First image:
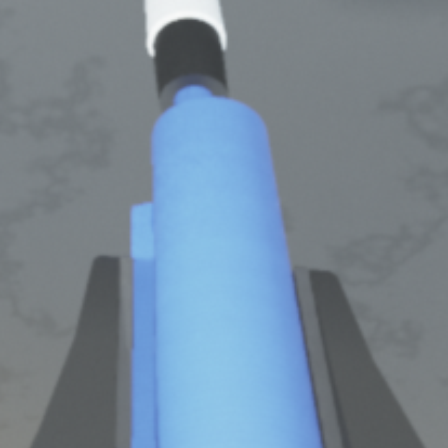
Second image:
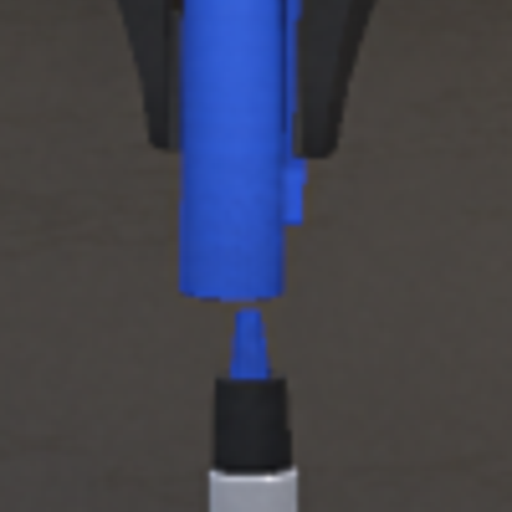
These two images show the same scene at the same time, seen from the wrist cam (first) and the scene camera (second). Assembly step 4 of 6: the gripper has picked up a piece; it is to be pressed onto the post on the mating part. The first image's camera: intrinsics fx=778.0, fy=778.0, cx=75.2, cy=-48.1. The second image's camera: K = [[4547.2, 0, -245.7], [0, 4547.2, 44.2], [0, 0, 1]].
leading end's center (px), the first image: [209, 137]
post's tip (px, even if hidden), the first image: [199, 146]
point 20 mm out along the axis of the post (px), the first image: [215, 278]
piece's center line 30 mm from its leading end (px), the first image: [231, 378]
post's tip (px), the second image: [248, 312]
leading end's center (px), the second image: [231, 292]
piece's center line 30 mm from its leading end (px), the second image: [234, 71]
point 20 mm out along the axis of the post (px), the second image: [245, 167]
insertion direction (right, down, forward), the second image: [0.04, 0.99, 0.12]
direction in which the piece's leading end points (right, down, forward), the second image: [0.00, 1.00, 0.10]
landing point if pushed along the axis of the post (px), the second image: [232, 319]
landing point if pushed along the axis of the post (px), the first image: [206, 117]
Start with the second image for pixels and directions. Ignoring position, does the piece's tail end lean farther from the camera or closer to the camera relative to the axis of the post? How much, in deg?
farther, 1.6°
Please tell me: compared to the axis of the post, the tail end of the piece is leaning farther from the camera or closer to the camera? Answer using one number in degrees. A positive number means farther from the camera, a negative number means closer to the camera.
1.6
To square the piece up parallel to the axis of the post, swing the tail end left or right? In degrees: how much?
left, 2.3°
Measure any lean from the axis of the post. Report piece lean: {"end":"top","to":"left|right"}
{"end":"top","to":"right"}
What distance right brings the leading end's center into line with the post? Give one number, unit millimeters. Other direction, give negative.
2.3
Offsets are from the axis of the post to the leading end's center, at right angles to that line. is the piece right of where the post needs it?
no
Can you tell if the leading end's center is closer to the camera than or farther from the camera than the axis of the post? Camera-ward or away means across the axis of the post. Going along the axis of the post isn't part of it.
closer
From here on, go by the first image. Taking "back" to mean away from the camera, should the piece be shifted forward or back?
back
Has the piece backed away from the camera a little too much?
No
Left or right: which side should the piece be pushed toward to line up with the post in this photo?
left
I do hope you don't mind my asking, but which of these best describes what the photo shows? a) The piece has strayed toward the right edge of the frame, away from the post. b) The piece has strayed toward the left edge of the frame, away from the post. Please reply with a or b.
a
